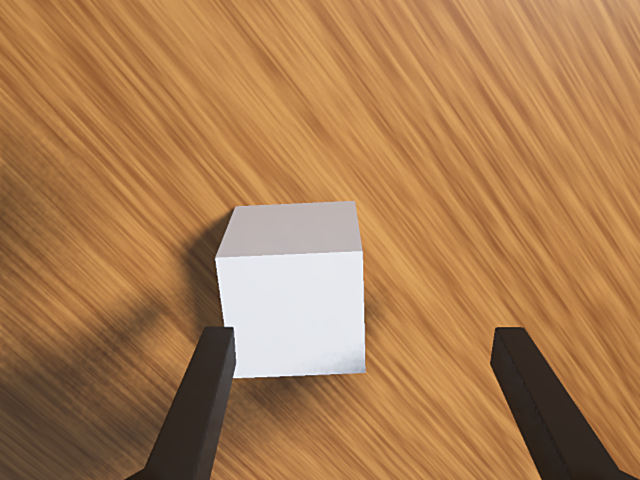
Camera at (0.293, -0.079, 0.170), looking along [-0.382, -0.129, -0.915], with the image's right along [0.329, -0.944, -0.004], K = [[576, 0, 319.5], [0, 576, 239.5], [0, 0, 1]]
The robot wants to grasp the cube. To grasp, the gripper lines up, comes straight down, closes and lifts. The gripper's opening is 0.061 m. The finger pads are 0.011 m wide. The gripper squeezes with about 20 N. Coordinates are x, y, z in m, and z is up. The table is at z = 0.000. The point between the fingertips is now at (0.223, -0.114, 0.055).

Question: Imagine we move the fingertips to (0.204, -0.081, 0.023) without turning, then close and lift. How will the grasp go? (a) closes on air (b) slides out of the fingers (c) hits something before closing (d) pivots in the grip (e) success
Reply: c

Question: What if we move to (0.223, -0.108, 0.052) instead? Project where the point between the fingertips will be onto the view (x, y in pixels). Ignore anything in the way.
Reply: (337, 332)

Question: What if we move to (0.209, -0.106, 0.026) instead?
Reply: (314, 319)

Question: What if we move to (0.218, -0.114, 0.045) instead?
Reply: (354, 337)

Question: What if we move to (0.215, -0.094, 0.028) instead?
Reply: (281, 293)
